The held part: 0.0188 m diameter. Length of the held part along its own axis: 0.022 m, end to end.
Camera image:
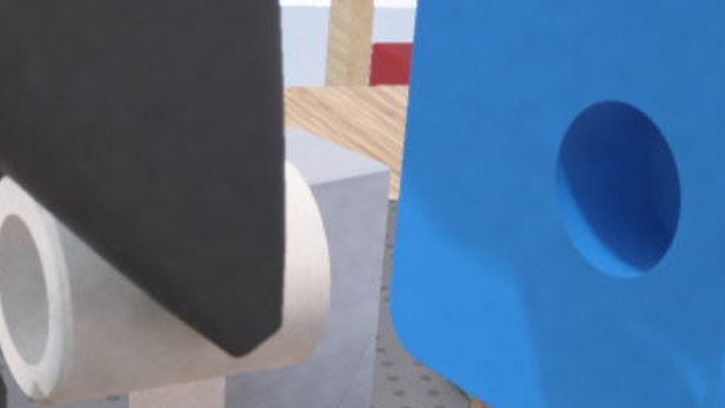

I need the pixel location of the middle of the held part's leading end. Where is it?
(278, 260)
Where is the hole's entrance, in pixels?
(615, 189)
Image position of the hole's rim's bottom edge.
(629, 277)
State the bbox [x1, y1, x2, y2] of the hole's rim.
[555, 101, 680, 277]
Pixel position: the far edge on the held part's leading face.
(233, 267)
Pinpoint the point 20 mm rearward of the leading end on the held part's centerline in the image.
(51, 286)
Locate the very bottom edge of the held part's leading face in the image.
(292, 364)
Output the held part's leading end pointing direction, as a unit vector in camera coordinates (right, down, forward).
[0.77, -0.14, 0.62]
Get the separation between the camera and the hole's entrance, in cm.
16.1 cm
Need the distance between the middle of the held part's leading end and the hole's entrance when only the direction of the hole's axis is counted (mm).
43.2 mm
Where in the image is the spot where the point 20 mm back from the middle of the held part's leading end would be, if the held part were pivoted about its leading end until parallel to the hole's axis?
(61, 296)
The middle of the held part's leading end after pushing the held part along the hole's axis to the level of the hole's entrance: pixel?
(620, 202)
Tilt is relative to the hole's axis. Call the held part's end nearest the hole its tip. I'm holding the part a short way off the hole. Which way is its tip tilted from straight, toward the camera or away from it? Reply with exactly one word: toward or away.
toward
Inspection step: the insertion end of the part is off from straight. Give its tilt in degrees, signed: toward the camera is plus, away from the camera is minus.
5°
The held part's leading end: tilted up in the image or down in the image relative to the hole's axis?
Down
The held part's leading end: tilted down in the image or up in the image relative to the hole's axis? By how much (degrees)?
Down, 3°
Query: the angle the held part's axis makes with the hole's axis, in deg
5°
